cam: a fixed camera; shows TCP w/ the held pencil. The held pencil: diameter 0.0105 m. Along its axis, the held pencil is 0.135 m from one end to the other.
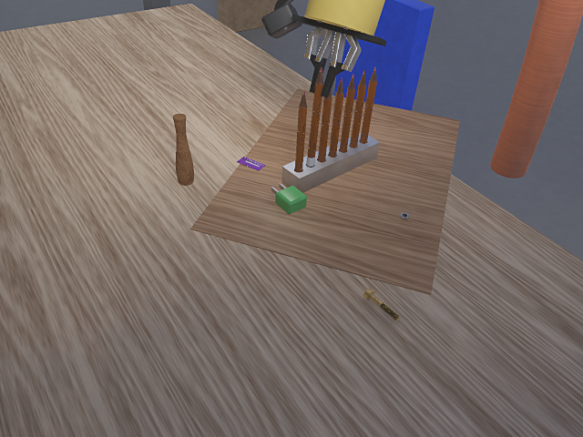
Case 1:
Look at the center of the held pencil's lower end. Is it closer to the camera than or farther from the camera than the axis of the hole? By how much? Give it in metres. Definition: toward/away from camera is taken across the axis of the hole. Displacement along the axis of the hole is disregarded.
Unclear from this view: probably between 0.0040 m closer and 0.0070 m farther. A closer look or another angle would help.

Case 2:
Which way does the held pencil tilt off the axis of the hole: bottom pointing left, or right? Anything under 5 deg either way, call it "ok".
ok

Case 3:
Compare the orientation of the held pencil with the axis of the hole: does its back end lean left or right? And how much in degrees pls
1 deg right

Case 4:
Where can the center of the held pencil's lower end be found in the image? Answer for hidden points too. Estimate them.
(310, 164)

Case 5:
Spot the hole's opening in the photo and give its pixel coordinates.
(310, 164)

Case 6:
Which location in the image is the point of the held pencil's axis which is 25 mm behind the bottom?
(312, 148)

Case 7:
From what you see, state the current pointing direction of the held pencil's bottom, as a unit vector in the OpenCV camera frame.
[-0.07, 0.76, 0.65]

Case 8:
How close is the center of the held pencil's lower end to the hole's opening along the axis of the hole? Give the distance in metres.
0.0003 m

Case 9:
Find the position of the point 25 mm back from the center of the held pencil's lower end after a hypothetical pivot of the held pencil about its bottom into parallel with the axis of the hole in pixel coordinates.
(311, 148)

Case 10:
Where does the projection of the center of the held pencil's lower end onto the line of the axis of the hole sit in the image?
(310, 164)

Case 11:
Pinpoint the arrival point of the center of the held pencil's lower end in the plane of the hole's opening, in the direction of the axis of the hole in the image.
(310, 164)
